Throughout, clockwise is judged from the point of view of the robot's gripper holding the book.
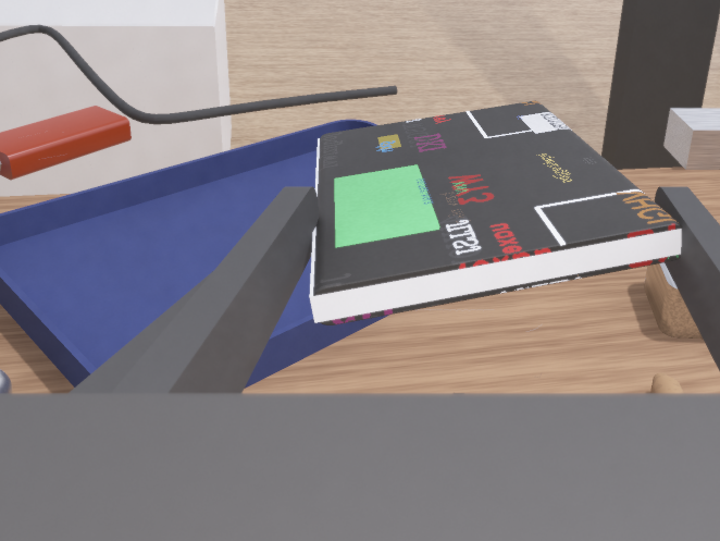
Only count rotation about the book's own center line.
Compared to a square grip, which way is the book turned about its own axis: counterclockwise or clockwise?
counterclockwise

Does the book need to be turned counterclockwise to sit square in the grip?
no

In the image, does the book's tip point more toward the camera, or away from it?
away
